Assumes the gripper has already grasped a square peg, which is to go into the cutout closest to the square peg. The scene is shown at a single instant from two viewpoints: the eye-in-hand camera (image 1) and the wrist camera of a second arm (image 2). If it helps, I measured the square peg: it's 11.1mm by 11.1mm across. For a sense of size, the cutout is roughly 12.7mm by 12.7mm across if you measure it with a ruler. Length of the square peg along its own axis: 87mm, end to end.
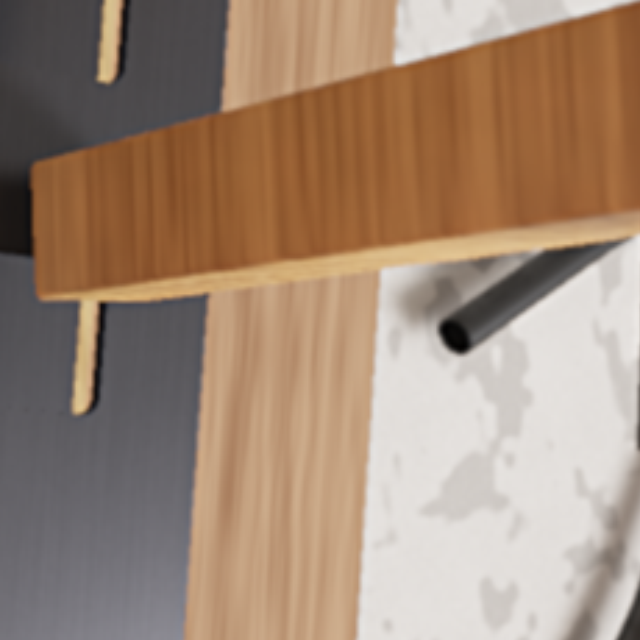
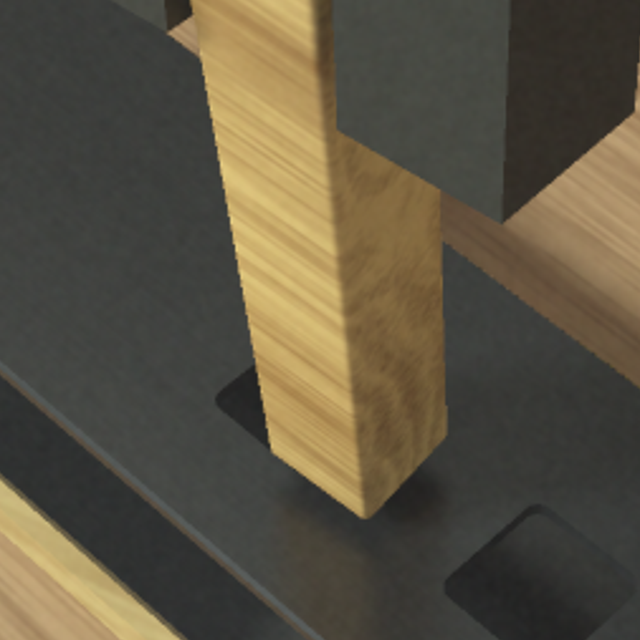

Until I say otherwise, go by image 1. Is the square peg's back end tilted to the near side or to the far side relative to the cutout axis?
far side
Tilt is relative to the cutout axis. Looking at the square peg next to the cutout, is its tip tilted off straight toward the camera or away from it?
Its tip is tilted off toward the camera.
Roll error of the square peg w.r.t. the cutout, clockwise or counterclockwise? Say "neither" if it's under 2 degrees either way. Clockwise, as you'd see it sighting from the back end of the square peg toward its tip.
counterclockwise
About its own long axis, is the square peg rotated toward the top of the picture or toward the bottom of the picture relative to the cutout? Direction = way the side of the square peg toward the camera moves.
down
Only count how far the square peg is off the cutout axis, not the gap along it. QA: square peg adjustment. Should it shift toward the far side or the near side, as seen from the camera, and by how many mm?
Near side, 3 mm
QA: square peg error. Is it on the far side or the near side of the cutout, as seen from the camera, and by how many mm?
Far side, 3 mm
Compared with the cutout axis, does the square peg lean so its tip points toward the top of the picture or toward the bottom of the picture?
down
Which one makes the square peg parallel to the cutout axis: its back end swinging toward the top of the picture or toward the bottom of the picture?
down
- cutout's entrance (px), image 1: (38, 334)
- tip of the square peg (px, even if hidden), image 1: (86, 233)
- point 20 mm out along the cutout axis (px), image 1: (166, 335)
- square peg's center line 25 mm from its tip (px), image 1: (292, 192)
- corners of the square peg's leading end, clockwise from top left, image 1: (34, 169), (133, 176), (137, 295), (37, 292)
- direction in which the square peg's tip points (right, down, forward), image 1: [-0.51, 0.09, 0.86]
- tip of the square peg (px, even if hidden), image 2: (359, 443)
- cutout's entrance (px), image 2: (309, 398)
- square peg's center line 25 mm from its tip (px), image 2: (343, 292)
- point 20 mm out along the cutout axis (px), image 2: (296, 256)
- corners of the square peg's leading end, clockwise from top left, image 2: (353, 373), (441, 436), (366, 516), (277, 451)
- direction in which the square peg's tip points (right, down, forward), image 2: [-0.05, 0.47, 0.88]
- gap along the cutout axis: 3 mm
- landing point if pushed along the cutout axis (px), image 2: (360, 465)
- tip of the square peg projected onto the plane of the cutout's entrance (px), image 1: (66, 235)
